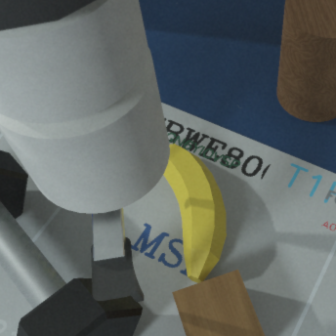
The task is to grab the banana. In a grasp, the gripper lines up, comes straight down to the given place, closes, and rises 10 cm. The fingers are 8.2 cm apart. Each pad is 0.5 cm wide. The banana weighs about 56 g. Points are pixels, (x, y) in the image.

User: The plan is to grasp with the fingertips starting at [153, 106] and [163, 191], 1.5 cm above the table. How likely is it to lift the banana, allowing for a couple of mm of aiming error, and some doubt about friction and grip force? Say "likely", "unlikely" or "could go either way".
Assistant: unlikely
